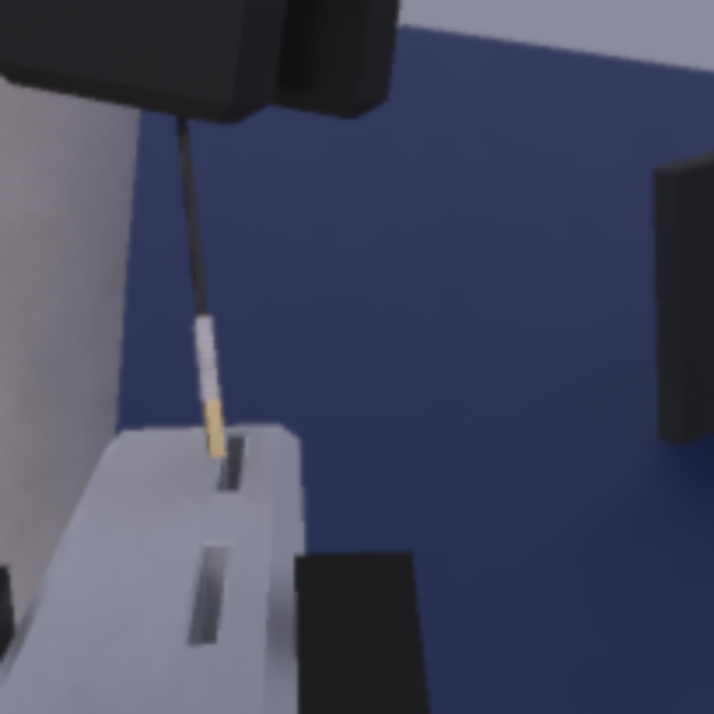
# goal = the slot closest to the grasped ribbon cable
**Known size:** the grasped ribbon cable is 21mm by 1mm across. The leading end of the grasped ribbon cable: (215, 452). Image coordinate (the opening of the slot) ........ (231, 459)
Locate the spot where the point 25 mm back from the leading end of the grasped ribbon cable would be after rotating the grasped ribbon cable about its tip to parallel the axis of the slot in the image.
(201, 131)
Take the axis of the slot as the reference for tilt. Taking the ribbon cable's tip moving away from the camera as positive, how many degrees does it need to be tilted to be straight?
10°
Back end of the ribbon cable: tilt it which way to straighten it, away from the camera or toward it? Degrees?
Toward the camera, 10°
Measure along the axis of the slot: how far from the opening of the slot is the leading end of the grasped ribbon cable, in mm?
2.0 mm
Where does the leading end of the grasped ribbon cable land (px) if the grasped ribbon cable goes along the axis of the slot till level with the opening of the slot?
(216, 478)
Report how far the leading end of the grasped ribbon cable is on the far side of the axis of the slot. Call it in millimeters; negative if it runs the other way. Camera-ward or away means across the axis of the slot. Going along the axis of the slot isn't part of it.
-6.6
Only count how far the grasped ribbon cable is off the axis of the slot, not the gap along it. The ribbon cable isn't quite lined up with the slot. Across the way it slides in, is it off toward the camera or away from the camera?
toward
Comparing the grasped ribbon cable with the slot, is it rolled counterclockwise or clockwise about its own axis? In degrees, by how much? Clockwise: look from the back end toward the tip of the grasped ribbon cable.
counterclockwise, 5°
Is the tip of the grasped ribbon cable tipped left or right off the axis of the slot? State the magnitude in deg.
right, 4°
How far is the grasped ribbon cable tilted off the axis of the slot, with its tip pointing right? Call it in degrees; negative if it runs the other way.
+4
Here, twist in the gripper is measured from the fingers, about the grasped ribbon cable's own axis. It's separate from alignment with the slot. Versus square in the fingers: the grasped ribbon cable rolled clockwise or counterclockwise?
counterclockwise
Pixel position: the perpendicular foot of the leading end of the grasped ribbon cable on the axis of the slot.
(230, 434)
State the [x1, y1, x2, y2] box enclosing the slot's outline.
[215, 431, 245, 491]
